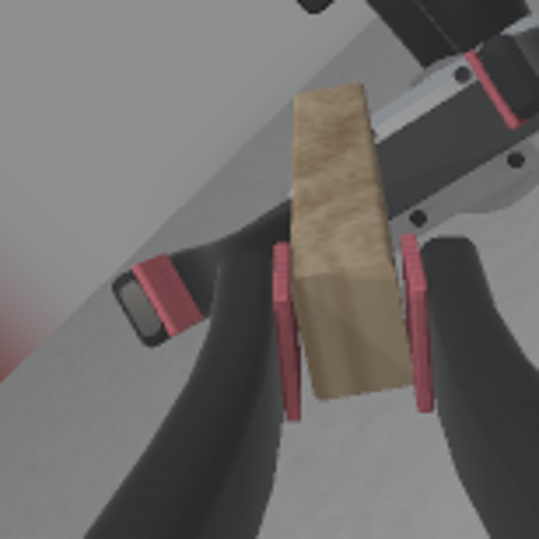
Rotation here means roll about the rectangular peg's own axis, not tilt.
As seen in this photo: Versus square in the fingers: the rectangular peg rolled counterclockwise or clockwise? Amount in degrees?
6 degrees counterclockwise
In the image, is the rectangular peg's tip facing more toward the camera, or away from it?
Away
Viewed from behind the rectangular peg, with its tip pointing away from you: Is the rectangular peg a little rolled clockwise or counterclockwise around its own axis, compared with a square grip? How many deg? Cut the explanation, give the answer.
6 degrees counterclockwise
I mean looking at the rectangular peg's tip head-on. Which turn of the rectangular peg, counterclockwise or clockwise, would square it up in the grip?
Counterclockwise
